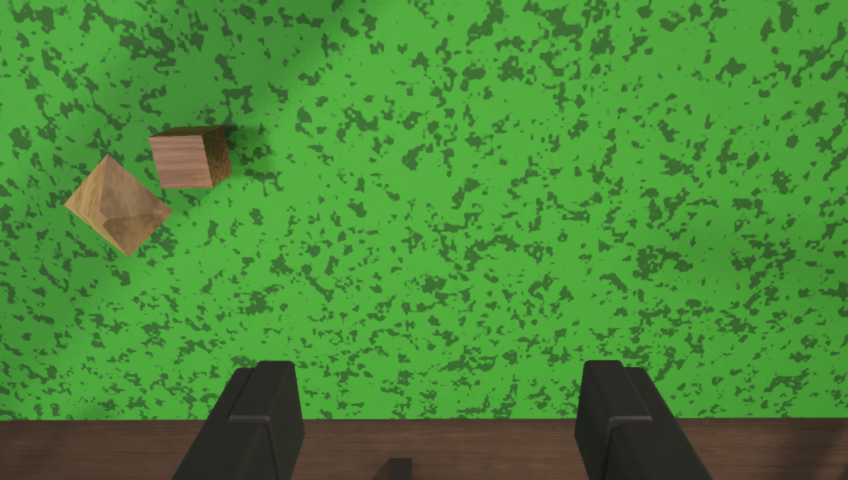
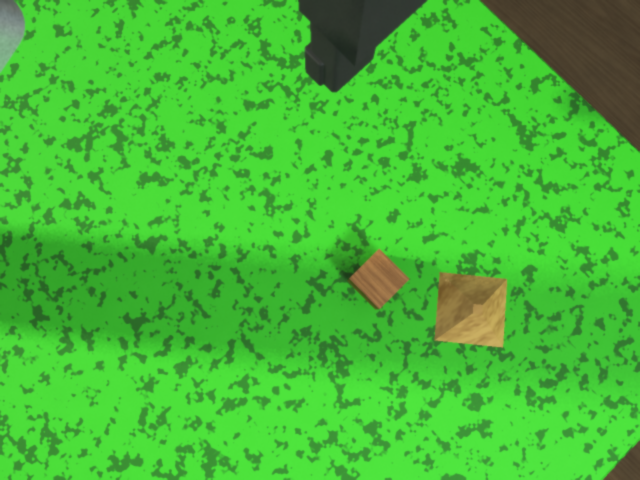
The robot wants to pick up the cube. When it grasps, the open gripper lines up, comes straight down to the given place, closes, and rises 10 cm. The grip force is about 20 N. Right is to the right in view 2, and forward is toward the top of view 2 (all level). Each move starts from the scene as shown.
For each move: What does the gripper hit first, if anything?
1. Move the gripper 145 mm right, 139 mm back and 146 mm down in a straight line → The wooden pyramid
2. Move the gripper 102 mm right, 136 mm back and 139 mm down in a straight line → The cube
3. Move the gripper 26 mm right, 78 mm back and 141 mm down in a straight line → The cube
